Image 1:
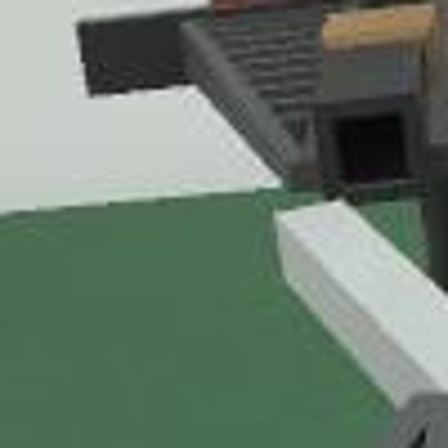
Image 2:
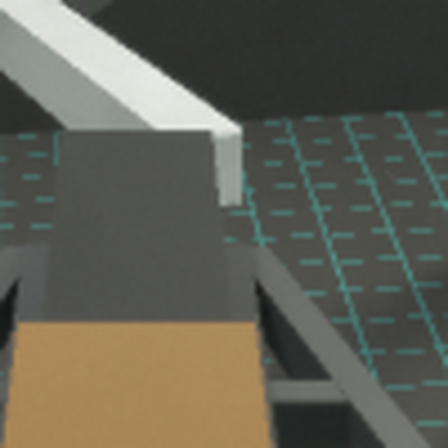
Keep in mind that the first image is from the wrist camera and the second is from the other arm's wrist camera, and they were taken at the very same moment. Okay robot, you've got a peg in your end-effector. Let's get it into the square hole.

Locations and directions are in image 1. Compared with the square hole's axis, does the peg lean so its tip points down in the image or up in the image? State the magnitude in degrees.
Up, 2.1°
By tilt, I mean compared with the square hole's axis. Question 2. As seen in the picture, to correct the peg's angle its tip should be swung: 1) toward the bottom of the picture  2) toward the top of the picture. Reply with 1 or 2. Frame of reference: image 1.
1
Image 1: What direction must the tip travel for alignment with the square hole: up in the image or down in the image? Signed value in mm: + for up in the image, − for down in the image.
+6.0
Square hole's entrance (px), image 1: (371, 150)
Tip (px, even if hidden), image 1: (312, 238)
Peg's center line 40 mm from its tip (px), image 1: (415, 344)
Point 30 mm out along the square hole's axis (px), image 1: (361, 206)
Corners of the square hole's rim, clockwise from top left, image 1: (333, 122), (400, 114), (409, 179), (342, 187)
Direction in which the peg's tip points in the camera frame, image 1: [-0.38, -0.30, 0.88]
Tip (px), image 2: (205, 172)
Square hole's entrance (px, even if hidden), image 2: (136, 199)
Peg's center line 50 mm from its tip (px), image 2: (64, 62)
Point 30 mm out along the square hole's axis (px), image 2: (136, 93)
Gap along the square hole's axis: 20.7 mm
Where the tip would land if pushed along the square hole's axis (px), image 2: (212, 253)
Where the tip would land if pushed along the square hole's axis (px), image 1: (323, 197)
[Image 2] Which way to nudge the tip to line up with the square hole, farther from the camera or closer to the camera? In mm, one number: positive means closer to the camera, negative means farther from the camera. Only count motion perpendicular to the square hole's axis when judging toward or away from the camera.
+5.6
